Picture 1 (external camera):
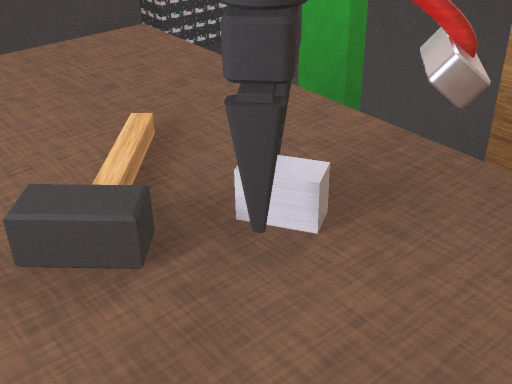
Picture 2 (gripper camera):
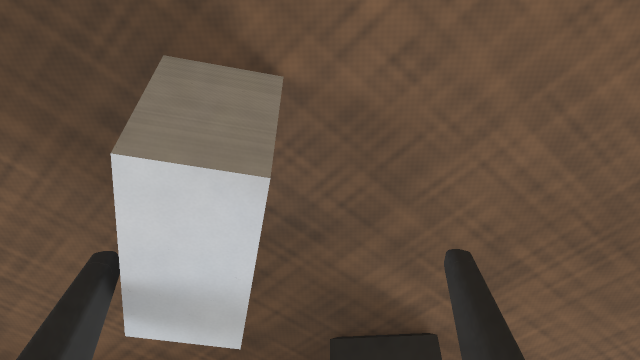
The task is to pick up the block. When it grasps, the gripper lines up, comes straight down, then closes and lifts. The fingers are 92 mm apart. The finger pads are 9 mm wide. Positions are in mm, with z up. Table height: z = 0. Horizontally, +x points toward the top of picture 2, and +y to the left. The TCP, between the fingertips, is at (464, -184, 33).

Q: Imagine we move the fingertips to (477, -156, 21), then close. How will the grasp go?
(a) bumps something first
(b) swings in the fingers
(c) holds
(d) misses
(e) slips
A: c

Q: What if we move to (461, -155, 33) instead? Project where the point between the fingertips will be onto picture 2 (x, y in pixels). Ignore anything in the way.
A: (181, 265)

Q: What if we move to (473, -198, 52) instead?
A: (330, 292)

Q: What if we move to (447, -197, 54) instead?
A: (325, 358)

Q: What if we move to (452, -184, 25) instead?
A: (285, 264)
